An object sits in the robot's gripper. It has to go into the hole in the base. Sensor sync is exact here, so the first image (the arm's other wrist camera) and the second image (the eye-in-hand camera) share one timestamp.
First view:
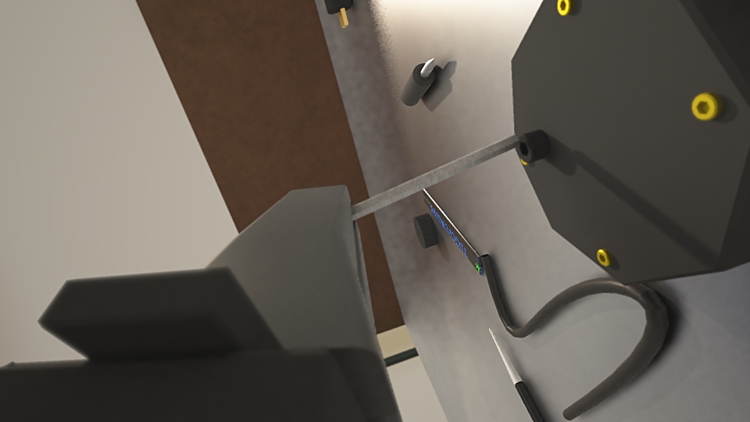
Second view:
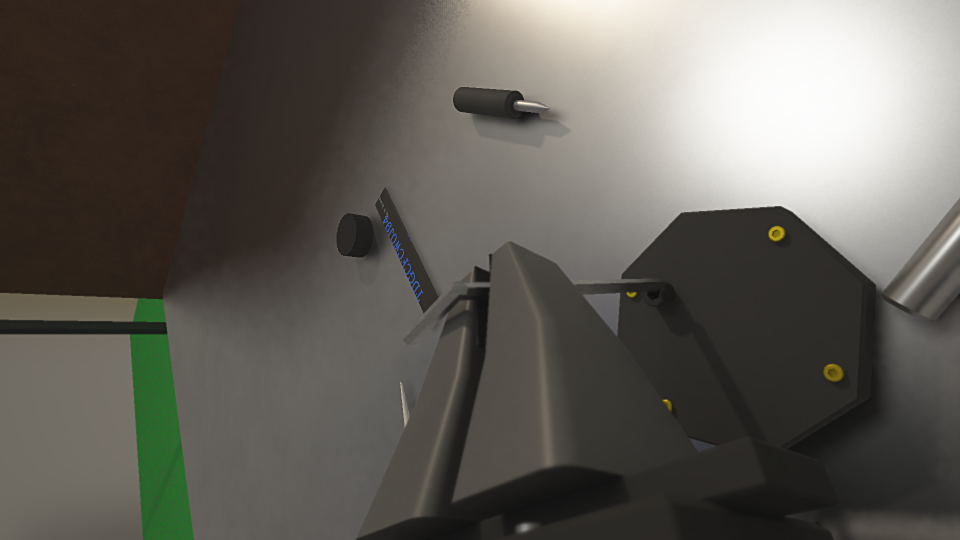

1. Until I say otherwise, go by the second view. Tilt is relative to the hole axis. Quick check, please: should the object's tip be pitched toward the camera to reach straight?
No

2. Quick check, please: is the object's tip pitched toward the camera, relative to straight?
Yes

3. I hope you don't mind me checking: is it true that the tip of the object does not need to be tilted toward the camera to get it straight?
Yes

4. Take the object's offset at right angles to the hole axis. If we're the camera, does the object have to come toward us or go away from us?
away from us

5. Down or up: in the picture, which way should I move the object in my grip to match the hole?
down

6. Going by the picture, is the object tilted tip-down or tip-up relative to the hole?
tip-up

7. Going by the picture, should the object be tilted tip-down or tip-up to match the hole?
tip-down

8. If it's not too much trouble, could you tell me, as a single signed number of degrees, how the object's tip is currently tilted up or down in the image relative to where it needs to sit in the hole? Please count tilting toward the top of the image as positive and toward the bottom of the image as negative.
+6°

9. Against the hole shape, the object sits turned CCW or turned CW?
CCW

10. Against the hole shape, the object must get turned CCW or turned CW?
CW

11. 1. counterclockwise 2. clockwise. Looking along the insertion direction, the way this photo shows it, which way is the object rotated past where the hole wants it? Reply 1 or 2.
1
